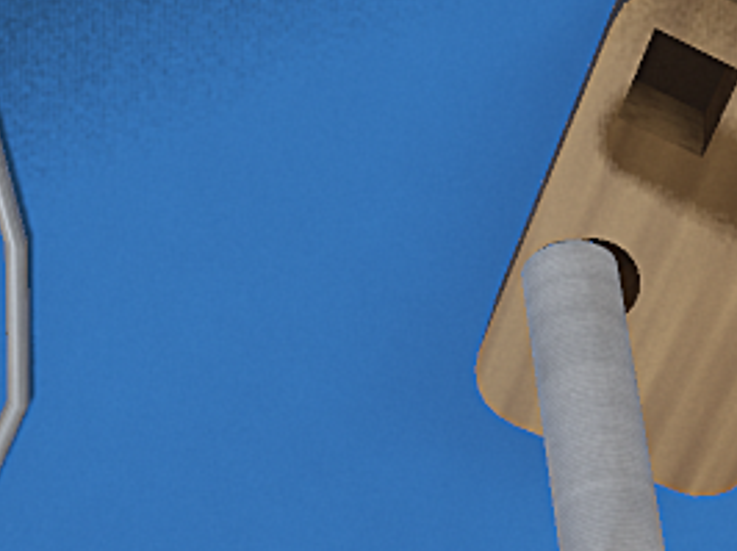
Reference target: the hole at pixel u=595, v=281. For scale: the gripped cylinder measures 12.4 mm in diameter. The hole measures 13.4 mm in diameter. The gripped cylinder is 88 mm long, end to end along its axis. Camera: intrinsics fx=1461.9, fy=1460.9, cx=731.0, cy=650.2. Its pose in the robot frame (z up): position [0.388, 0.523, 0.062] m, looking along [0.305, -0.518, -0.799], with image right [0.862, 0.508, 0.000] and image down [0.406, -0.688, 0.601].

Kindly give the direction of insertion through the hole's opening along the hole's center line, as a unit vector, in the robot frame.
[0.00, 0.00, -1.00]

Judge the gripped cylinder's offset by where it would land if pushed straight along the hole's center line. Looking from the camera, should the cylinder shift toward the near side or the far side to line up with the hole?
Far side

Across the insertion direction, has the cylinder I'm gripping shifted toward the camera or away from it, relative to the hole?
It has shifted toward the camera.

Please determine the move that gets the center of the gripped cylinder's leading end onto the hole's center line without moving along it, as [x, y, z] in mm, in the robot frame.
[7.5, -11.1, 0.0]

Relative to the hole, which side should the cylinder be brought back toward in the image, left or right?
Right

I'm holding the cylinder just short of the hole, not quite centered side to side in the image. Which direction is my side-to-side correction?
Rightward.

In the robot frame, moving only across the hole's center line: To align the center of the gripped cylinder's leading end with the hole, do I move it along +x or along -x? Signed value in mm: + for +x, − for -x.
7.5

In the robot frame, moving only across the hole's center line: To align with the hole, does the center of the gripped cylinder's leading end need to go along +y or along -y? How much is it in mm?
11.1 mm -y

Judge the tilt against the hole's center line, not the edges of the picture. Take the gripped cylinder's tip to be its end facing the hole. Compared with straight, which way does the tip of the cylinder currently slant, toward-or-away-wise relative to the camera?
Toward the camera

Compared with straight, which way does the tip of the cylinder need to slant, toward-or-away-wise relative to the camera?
Away from the camera

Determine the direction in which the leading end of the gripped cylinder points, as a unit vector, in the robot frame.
[-0.41, 0.37, -0.84]

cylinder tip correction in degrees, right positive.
17

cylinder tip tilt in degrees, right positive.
-17
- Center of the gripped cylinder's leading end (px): (568, 264)
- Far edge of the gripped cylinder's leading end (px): (558, 288)
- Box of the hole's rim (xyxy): [551, 238, 640, 323]
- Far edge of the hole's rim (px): (587, 322)
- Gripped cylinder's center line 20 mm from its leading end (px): (588, 397)
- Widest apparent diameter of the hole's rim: 90 px
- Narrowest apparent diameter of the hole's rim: 83 px
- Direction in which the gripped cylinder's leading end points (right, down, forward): [-0.17, -0.92, 0.35]
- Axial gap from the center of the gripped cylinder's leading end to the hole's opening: 26.3 mm
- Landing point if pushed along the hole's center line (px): (584, 193)
